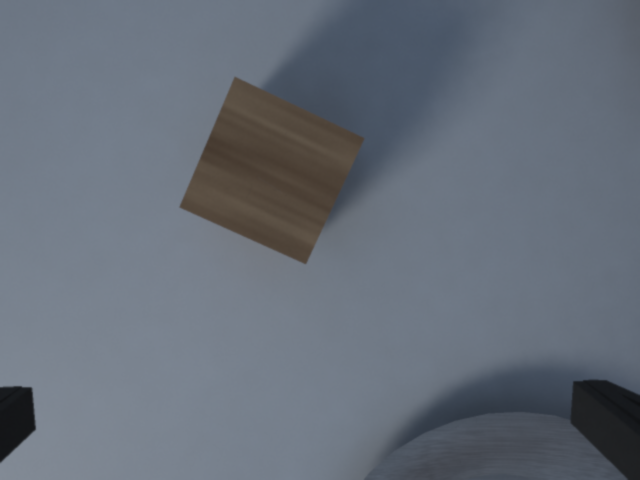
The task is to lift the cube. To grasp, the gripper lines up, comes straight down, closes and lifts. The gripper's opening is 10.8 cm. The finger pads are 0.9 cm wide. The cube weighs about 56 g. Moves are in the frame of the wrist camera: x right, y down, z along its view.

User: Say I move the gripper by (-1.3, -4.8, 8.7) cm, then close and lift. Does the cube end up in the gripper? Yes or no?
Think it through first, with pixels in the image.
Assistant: Open fingertips: (130, 200) and (419, 199)
Their height above the table: 2.1 cm
Way in: clear.
The fingers overlap it by 2.4 cm from their tips.
Width at the pads: 5.1 cm
Once gripped, the pads press on it about 10° from head-on.
Weight: about 56 g
Center of mass: (276, 172), 1.3 cm horizontally from the middle of where it's gripped
The pads can hold that.
Answer: Yes
